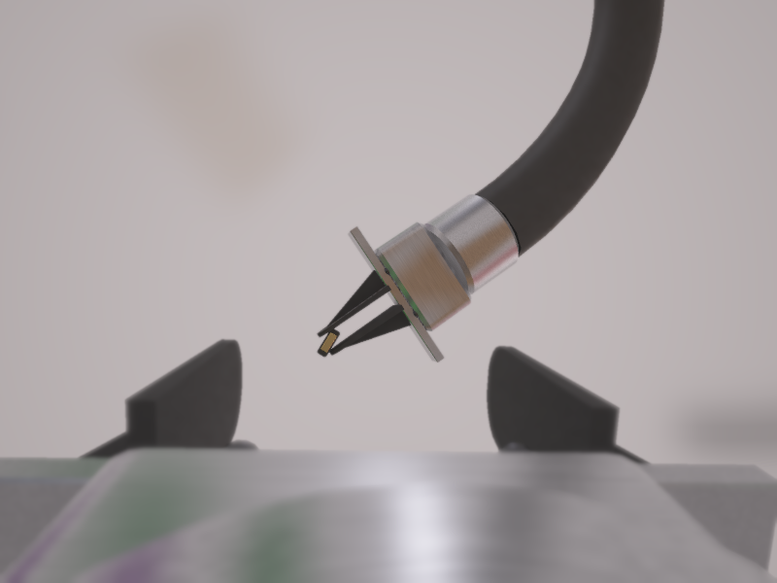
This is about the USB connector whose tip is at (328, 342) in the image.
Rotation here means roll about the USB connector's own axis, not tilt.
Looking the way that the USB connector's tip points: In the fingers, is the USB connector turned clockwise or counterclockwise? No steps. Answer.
clockwise
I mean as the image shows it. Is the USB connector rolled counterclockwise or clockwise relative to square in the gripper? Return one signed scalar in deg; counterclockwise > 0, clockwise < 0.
24
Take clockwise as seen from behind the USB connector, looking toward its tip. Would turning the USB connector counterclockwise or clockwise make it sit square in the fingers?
counterclockwise
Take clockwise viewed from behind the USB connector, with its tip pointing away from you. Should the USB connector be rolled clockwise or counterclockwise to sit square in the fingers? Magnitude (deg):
24 deg counterclockwise
